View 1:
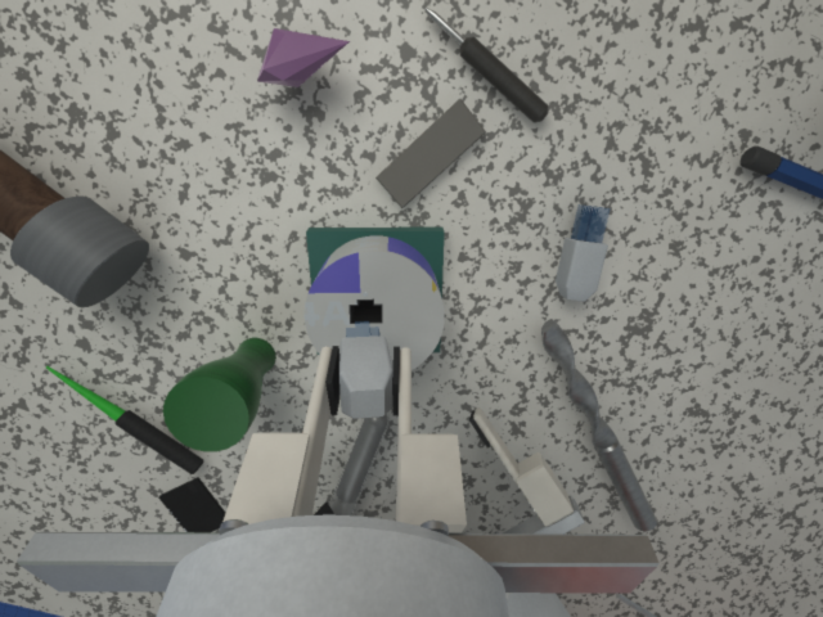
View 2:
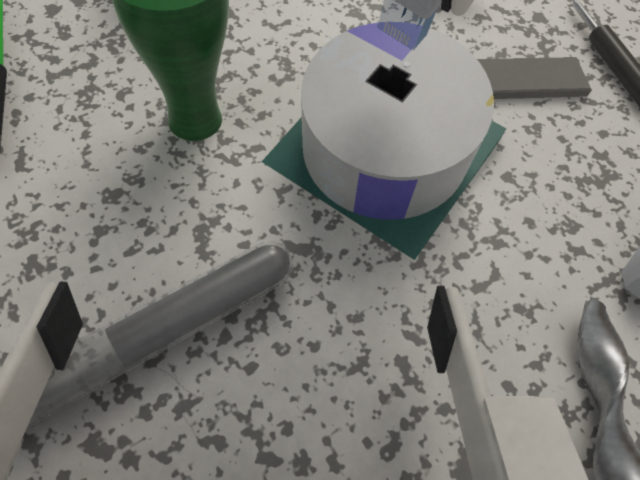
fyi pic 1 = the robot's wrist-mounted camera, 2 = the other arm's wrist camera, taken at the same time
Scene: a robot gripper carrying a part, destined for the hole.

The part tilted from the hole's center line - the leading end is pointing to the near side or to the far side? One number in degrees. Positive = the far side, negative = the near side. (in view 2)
3

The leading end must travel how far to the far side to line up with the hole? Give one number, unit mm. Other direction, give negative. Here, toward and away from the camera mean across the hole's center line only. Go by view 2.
-0.1

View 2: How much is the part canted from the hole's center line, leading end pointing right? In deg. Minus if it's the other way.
-5

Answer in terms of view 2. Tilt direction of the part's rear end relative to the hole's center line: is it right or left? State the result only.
right
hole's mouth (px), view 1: (366, 314)
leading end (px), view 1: (362, 335)
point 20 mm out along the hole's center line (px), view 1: (362, 335)
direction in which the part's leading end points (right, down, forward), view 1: [-0.14, -0.38, 0.91]
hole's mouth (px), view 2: (391, 83)
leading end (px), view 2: (401, 31)
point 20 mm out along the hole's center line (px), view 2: (401, 32)
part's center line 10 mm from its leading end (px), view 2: (411, 3)
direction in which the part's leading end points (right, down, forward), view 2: [-0.07, 0.34, 0.94]
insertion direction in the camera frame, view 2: [0.01, 0.40, 0.91]
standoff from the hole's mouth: 20.0 mm
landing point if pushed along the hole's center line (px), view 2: (391, 82)
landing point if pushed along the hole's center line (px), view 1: (366, 313)
